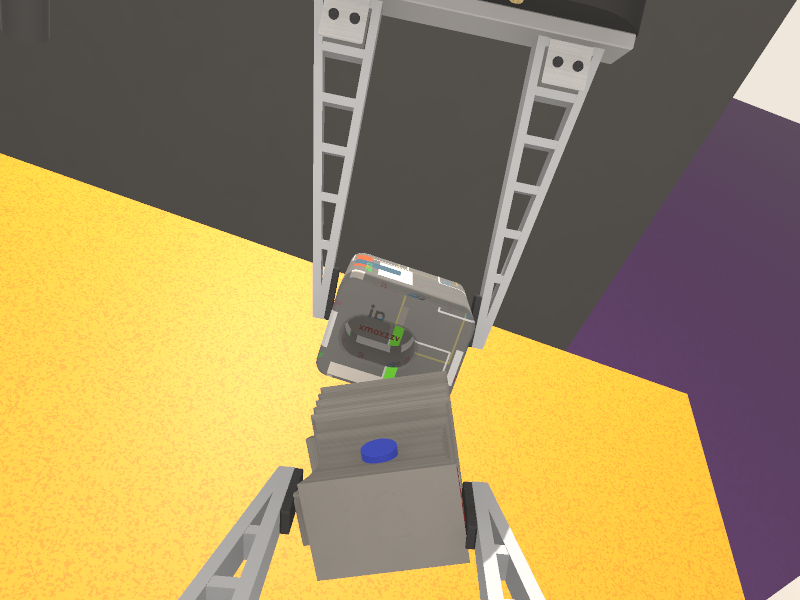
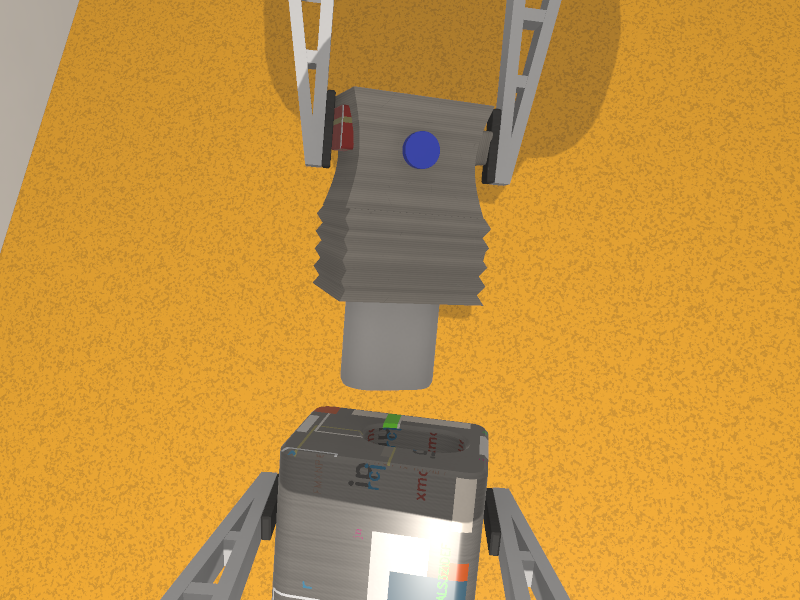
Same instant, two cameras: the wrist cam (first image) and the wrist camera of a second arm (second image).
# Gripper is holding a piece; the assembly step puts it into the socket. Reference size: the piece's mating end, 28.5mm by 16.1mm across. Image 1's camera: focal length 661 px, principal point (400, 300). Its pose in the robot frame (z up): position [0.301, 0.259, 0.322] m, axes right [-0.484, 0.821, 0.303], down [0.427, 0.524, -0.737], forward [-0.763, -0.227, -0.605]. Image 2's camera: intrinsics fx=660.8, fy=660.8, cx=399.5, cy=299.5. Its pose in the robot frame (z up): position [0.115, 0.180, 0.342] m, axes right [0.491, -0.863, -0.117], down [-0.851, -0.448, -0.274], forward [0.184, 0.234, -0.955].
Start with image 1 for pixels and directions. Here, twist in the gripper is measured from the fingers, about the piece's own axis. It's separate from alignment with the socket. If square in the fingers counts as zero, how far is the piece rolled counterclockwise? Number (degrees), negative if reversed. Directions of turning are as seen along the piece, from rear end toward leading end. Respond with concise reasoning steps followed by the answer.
Across its leading end, its midline runs from (358, 401) to (428, 392)
Square in the fingers, that would run from (357, 394) to (428, 399)
So it's rolled about 13° counterclockwise
Answer: +13
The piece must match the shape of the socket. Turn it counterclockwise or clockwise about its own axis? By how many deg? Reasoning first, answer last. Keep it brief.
Across its leading end, its midline runs from (358, 401) to (428, 392)
Matched to the socket, that would run from (359, 386) to (426, 407)
So it's rolled about 27° counterclockwise
Answer: 27° clockwise
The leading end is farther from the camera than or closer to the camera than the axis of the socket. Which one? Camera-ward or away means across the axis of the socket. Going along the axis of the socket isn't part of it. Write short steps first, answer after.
Image 1: leading end at (393, 397), socket at (378, 342)
Image 2: leading end at (386, 383), socket at (414, 437)
Let g be the gap along the axis, d the offset away from image 1's camera, and s the offset to the right in image 1
s ≈ 7.8 mm
In image 1 it looks 19.2 mm out along the axis: 0.31 g + 0.95 d - 0.05 s = 19.2
In image 2 it looks 15.2 mm out along the axis: 0.94 g + 0.34 d - 0.04 s = 15.2
Solving: g = 10.3 mm, d = 17.3 mm
Answer: Farther
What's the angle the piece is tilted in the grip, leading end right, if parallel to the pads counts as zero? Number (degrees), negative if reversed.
-1
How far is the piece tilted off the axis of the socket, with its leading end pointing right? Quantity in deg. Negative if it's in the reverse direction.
0
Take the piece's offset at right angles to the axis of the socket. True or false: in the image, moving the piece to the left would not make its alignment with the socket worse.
True
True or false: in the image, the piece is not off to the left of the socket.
True
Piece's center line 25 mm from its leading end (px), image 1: (391, 425)
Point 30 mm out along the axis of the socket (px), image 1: (373, 370)
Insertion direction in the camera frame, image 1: [0.02, -0.25, 0.97]
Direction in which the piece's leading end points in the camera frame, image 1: [0.02, -0.25, 0.97]
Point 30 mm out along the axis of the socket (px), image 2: (423, 332)
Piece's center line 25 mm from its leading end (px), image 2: (393, 301)
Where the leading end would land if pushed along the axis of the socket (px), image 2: (383, 416)
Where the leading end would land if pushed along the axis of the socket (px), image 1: (393, 386)
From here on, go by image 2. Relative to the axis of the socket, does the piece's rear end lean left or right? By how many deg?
0°
